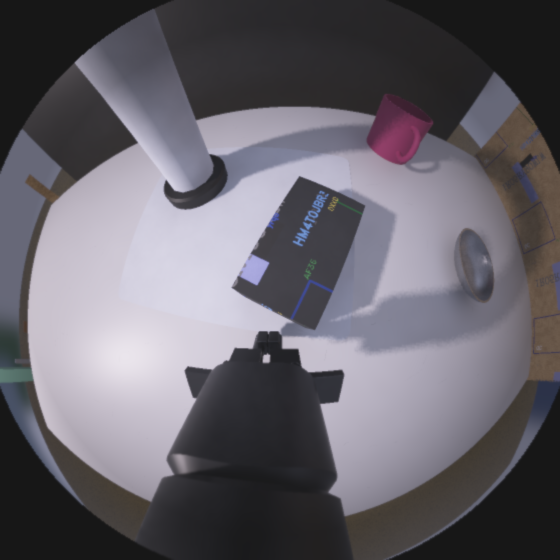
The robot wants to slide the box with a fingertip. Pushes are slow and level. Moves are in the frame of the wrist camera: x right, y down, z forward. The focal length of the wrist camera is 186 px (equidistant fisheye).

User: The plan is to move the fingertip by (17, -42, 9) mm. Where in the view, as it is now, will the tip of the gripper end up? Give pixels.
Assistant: (287, 289)

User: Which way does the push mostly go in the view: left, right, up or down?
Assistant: up

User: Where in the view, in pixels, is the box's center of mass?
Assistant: (303, 250)

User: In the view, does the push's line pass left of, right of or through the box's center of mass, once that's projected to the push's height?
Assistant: Through it

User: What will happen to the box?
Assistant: It slides along with almost no turn.

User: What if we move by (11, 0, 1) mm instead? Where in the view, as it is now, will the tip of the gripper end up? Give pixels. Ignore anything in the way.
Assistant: (281, 337)

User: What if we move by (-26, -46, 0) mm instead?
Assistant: (238, 284)
